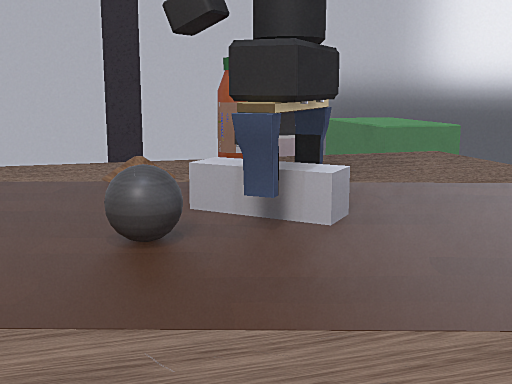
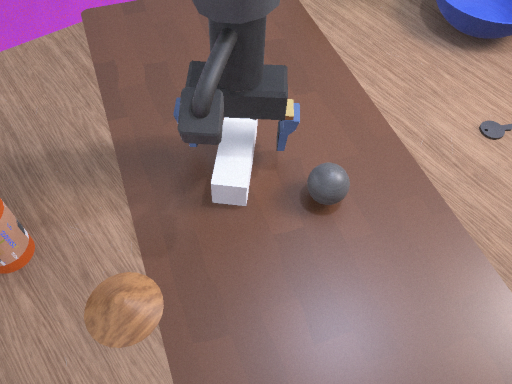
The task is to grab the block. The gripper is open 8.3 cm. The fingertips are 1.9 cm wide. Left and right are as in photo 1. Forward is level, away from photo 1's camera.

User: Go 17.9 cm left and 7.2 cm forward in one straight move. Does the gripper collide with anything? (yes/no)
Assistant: no
